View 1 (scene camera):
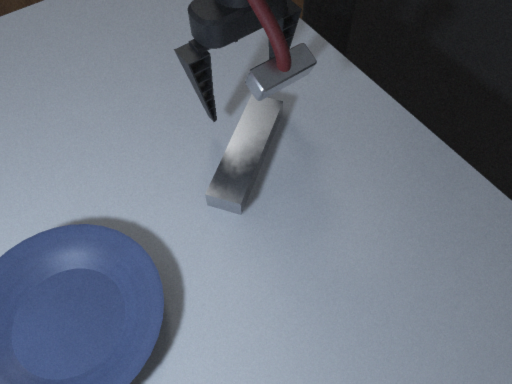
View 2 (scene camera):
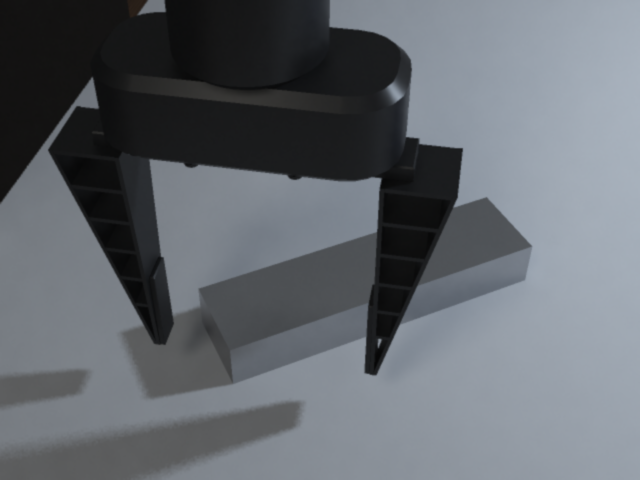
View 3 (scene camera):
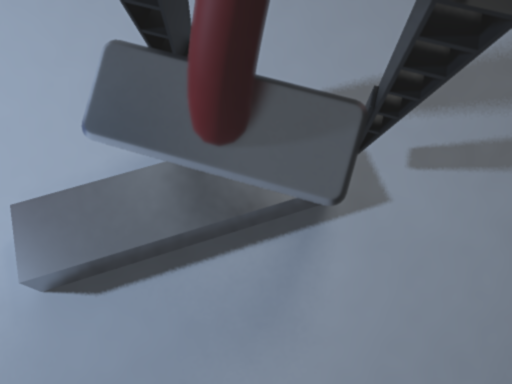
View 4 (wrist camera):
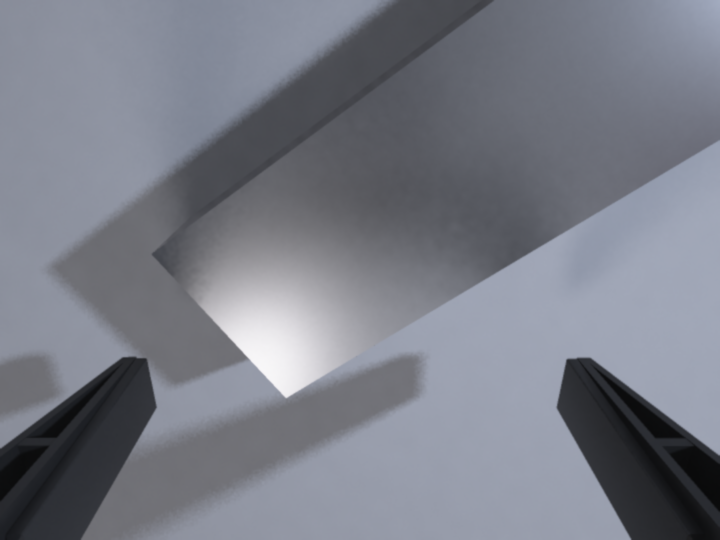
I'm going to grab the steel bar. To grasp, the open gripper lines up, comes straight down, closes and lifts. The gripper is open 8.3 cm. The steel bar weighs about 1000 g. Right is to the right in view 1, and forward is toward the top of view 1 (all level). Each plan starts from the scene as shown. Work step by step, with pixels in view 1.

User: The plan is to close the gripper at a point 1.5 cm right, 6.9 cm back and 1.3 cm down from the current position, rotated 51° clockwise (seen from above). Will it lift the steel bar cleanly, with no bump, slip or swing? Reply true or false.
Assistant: Open fingertips: (221, 147) and (292, 161)
Their height above the table: 0.9 cm
Way in: clear.
The fingers overlap it by 1.3 cm from their tips.
Width at the pads: 3.8 cm
Once gripped, the pads press on it head-on.
Weight: about 1000 g
Center of mass: (247, 150), 0.1 cm horizontally from the middle of where it's gripped
The pads can hold that.
Answer: true

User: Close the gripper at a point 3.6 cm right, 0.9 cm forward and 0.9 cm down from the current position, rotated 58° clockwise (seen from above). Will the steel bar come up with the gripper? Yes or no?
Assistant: Open fingertips: (242, 91) and (306, 109)
Their height above the table: 1.3 cm
Way in: clear.
The fingers overlap it by 0.9 cm from their tips.
They only catch its edge, so the first finger pushes it aside.
Answer: No

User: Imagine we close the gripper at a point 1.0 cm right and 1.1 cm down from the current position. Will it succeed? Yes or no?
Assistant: Open fingertips: (223, 123) and (279, 92)
Their height above the table: 1.1 cm
Way in: clear.
The fingers overlap it by 1.1 cm from their tips.
They meet a corner or a slope.
That's too steep for friction to hold.
Answer: No
